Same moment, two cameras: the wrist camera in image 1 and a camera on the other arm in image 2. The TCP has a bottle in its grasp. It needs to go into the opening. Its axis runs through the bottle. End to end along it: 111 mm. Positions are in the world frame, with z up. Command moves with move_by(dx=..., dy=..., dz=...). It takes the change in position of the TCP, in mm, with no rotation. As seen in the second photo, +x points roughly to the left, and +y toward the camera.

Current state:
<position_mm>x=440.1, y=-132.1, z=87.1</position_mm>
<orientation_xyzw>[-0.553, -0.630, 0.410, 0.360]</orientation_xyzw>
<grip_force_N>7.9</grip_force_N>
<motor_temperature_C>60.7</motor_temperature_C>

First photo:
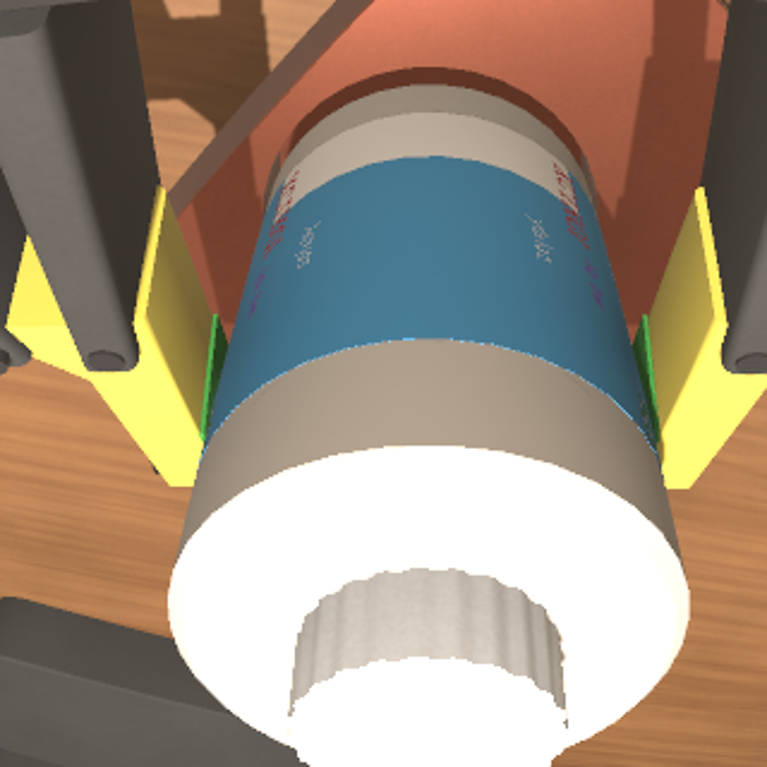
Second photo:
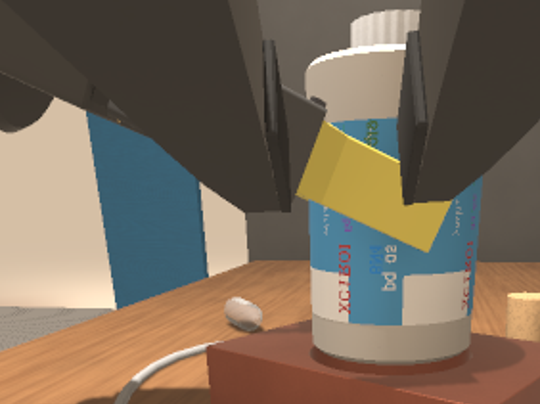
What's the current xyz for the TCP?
x=440.1, y=-132.1, z=87.1
